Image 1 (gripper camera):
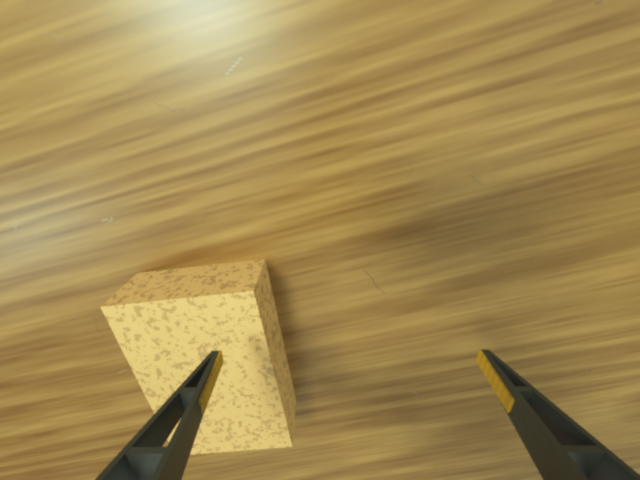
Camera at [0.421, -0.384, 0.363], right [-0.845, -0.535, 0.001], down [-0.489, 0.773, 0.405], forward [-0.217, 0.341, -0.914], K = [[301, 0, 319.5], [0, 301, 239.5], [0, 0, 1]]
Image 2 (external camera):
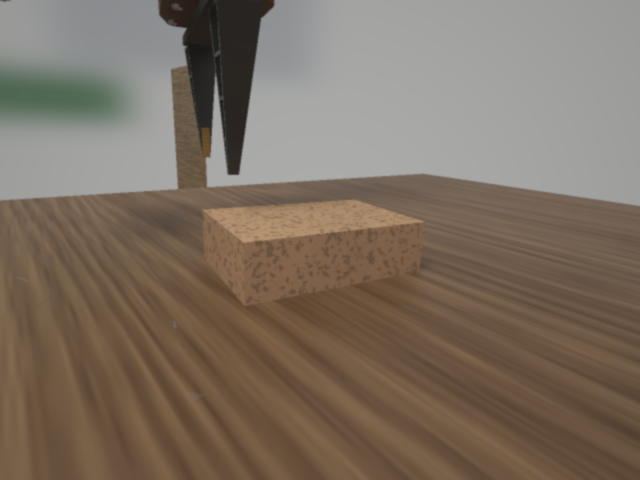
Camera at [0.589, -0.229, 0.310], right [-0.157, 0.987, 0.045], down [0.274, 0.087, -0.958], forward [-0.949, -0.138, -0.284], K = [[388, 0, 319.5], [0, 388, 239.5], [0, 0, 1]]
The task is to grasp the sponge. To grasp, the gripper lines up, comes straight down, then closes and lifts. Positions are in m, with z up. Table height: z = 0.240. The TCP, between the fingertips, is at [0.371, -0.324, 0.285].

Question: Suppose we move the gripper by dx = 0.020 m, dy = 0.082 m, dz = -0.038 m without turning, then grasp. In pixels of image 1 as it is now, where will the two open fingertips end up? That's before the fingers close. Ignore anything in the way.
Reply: [143, 385] and [306, 384]

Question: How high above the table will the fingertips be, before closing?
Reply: 0.007 m

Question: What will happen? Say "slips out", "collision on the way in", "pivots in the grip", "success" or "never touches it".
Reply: success

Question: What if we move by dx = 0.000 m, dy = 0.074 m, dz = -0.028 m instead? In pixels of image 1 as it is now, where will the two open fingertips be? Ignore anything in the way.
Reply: [177, 407] and [347, 407]

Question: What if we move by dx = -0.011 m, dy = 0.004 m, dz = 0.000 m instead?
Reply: [245, 375] and [490, 374]

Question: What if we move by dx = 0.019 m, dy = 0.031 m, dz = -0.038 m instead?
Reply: [183, 321] and [364, 320]

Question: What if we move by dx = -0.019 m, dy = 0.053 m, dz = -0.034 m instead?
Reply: [233, 386] and [400, 385]
